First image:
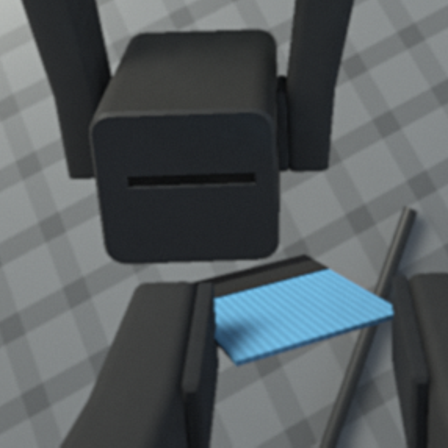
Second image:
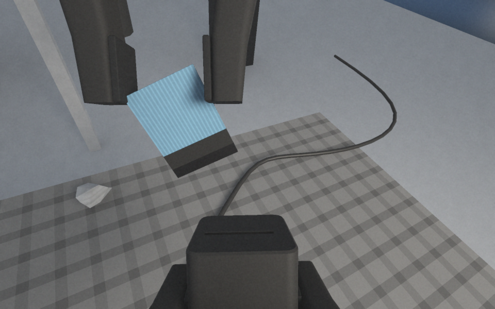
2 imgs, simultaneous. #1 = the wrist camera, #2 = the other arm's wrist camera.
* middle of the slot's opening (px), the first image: (191, 180)
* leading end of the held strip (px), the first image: (240, 273)
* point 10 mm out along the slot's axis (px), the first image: (185, 210)
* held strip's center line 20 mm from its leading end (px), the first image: (284, 307)
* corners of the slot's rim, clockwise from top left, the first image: (126, 177), (254, 173), (255, 183), (127, 187)
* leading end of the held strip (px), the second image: (207, 164)
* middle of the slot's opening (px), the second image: (239, 232)
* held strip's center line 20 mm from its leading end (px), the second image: (179, 118)
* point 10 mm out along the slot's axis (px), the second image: (238, 206)
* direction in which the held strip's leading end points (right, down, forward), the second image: [0.39, 0.79, 0.46]
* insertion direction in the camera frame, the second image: [0.01, 1.00, 0.09]
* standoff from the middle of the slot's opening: 2.57 cm
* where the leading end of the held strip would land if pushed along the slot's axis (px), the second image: (209, 231)
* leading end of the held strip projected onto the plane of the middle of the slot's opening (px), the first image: (247, 186)
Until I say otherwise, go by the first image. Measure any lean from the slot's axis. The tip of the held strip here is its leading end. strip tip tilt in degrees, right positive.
-19
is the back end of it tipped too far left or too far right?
right
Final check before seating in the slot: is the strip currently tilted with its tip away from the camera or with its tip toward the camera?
It is tilted with its tip 28° away from the camera.
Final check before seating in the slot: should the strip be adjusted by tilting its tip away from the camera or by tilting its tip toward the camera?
It should be adjusted by tilting its tip 28° toward the camera.
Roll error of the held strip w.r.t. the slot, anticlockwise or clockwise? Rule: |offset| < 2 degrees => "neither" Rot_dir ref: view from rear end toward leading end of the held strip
neither
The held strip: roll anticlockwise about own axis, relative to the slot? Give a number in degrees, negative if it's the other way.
0
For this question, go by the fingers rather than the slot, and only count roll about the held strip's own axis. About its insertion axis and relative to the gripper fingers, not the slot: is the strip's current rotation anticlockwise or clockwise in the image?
anticlockwise
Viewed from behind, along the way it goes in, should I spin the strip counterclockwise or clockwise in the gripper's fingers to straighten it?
clockwise
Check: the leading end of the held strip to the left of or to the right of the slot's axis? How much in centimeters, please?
1.15 cm right
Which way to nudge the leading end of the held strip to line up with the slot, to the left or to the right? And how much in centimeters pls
1.15 cm left
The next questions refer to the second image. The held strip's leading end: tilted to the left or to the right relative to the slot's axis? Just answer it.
right
